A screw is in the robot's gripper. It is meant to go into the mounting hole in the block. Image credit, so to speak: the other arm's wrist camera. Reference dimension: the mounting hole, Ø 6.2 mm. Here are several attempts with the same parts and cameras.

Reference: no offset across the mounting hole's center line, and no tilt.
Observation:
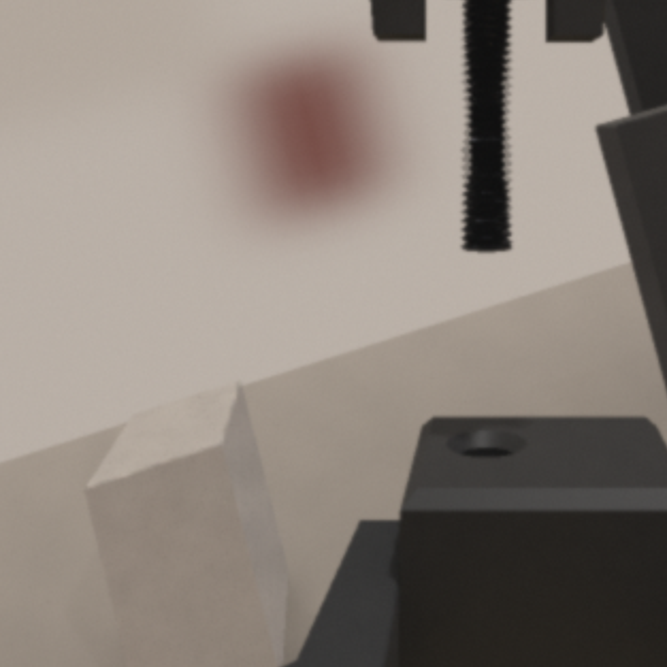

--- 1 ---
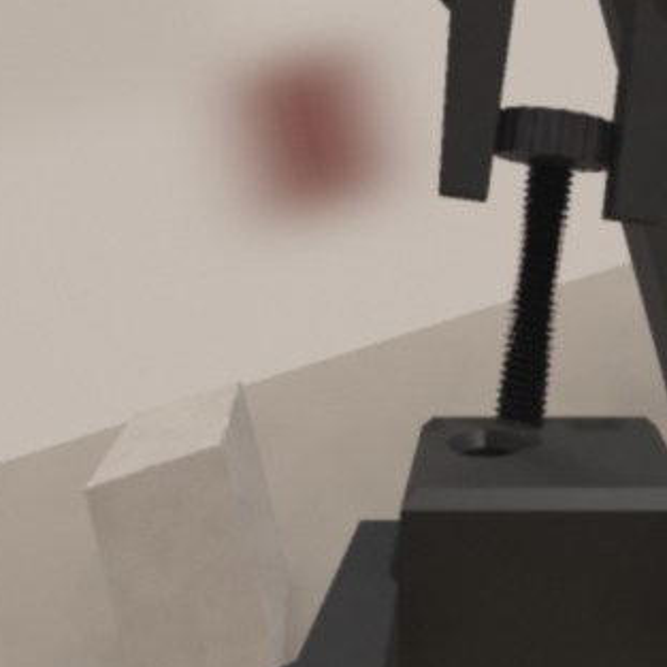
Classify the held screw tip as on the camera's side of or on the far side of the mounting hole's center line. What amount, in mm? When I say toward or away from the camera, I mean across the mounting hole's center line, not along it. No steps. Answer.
0.3 mm to the far side
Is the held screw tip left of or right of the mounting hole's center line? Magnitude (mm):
3.6 mm right

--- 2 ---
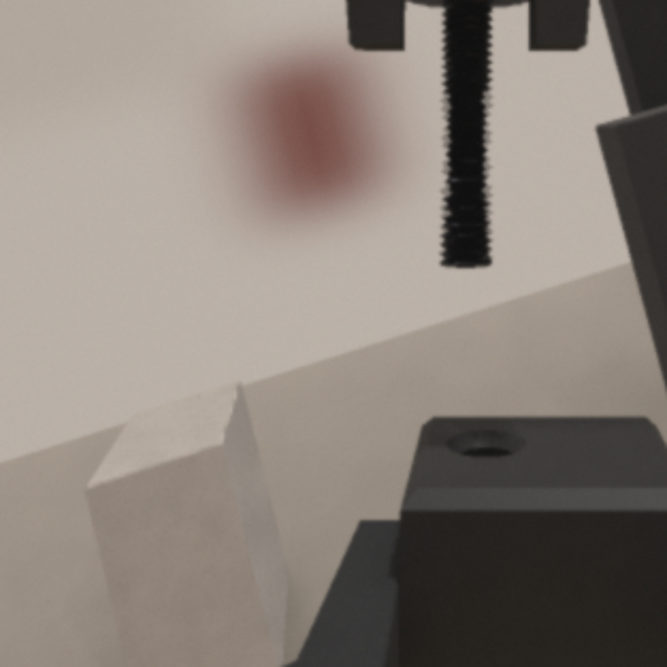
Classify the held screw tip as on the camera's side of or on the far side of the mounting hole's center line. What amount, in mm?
3.2 mm to the camera's side
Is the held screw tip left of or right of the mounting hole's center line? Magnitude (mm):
2.3 mm left

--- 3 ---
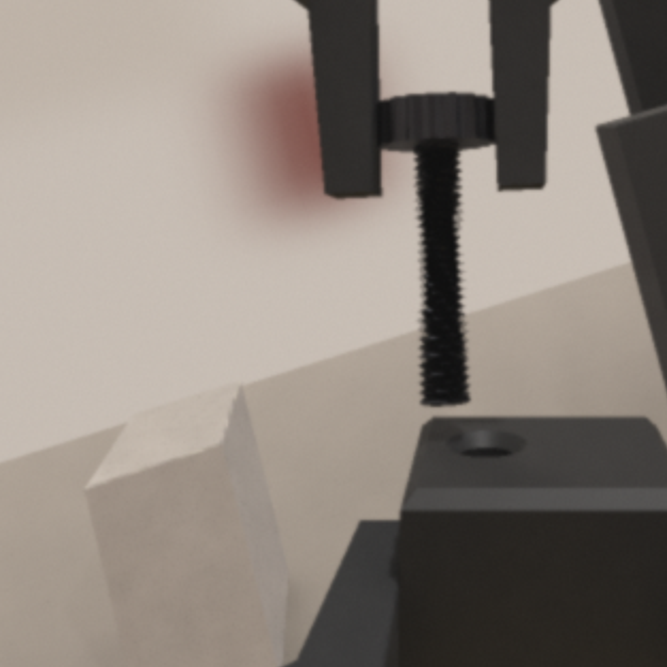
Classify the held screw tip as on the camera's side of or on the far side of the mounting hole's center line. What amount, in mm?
2.9 mm to the far side
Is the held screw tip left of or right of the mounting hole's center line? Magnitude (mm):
4.6 mm left

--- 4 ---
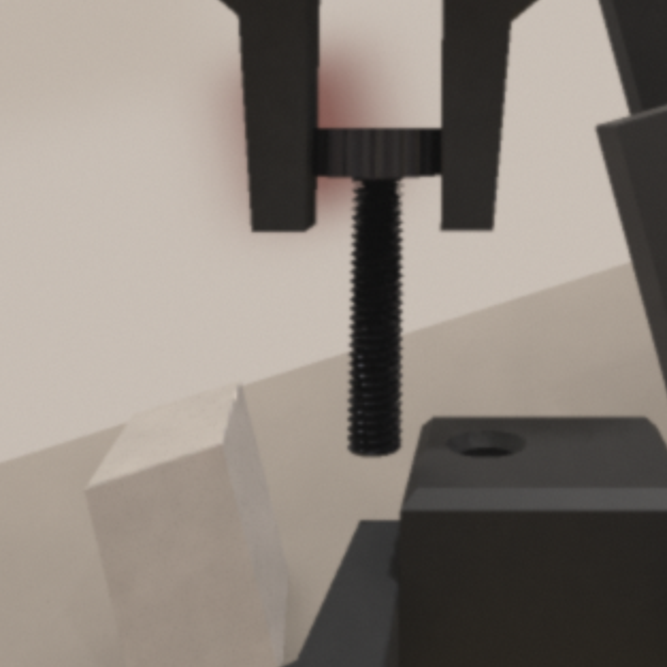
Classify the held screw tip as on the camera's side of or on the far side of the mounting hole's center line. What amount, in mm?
1.4 mm to the camera's side
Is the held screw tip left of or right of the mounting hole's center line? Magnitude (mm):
12.2 mm left

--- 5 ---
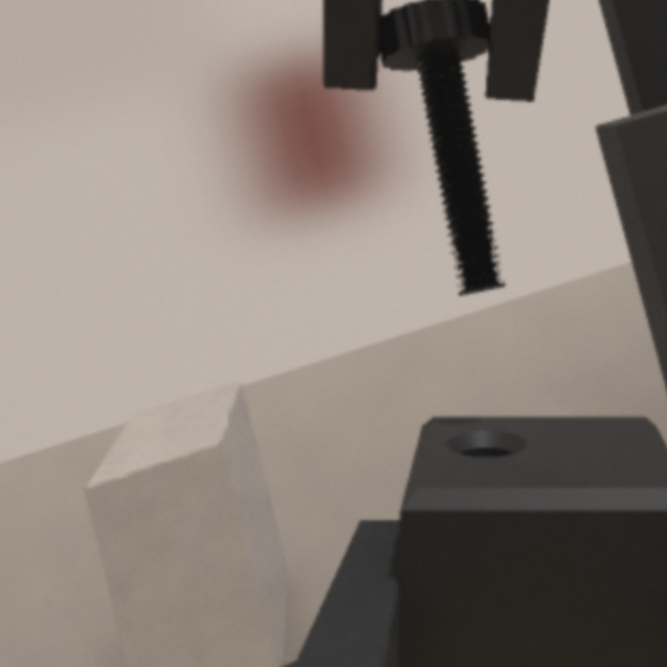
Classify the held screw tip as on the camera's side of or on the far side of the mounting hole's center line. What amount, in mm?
5.4 mm to the far side
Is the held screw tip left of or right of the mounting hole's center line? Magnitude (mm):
0.5 mm left

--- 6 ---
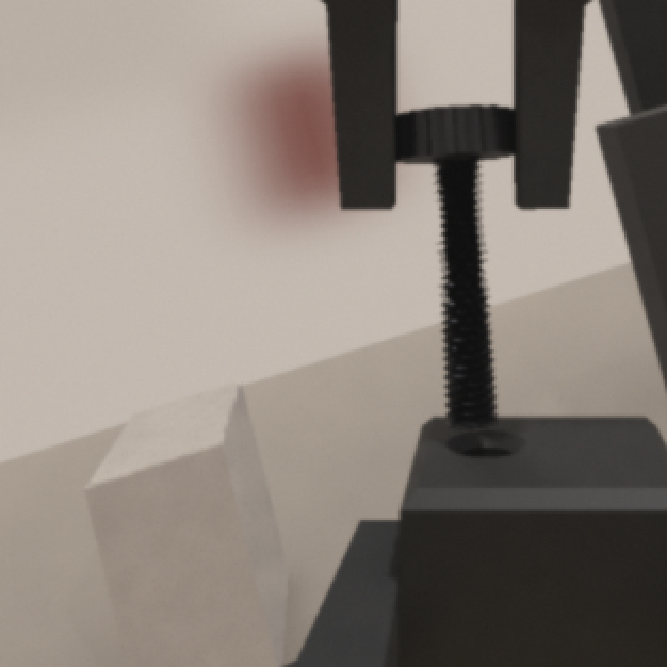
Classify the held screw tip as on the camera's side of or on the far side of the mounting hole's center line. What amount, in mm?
0.1 mm to the camera's side
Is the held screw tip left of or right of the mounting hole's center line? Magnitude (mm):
1.6 mm left

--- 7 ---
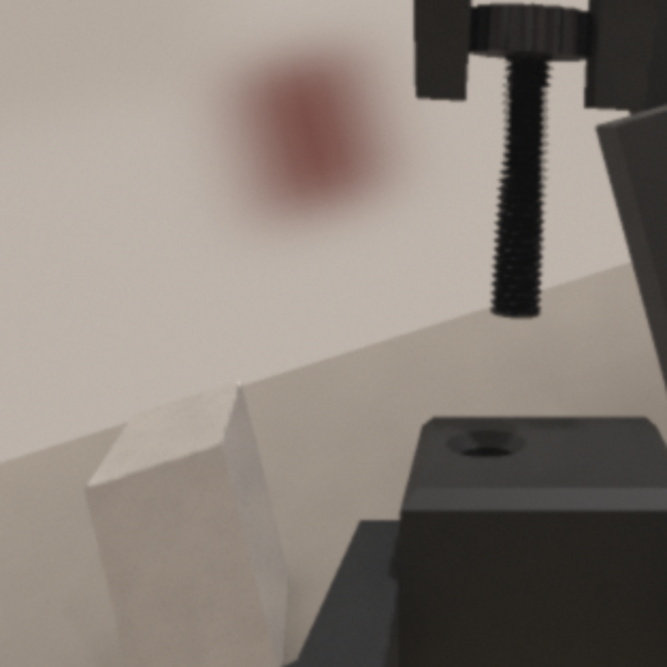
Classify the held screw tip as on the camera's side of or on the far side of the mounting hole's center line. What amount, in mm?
1.5 mm to the far side
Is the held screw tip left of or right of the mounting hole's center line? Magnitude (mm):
3.2 mm right
